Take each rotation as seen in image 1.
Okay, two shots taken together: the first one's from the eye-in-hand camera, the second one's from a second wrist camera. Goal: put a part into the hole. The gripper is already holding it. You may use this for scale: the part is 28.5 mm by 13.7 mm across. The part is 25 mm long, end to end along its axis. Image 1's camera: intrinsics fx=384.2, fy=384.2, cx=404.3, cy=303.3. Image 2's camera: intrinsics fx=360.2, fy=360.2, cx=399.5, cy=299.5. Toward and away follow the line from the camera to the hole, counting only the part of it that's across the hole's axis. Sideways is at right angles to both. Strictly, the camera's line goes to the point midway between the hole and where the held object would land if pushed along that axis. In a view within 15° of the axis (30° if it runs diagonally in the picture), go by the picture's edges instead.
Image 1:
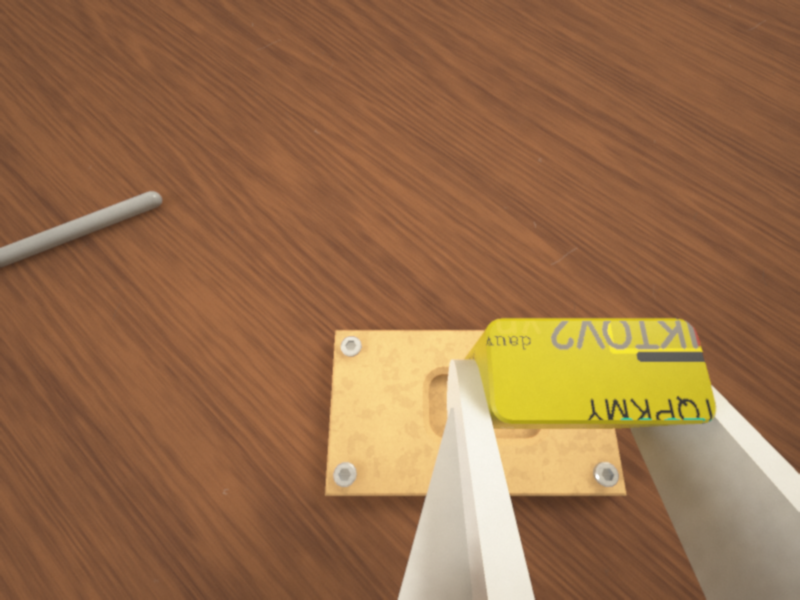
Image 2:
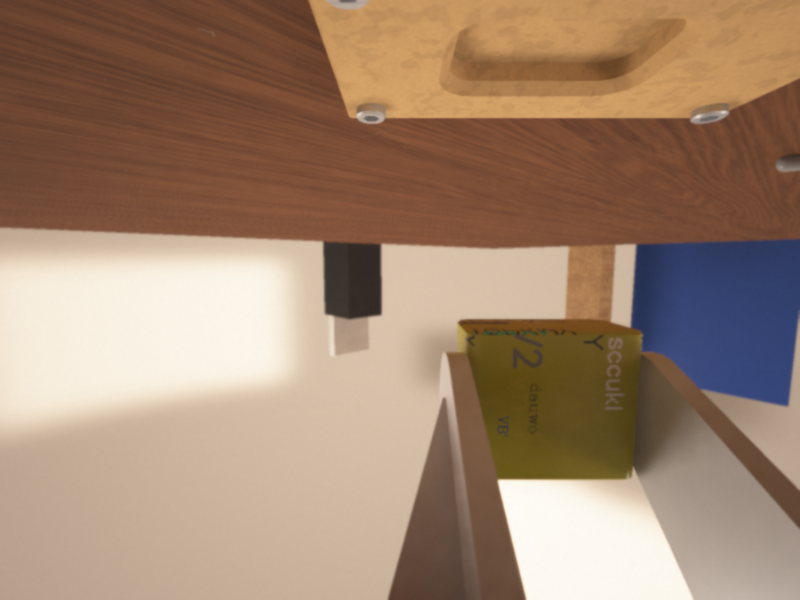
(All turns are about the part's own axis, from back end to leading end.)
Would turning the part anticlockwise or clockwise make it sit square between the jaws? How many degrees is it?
0 degrees
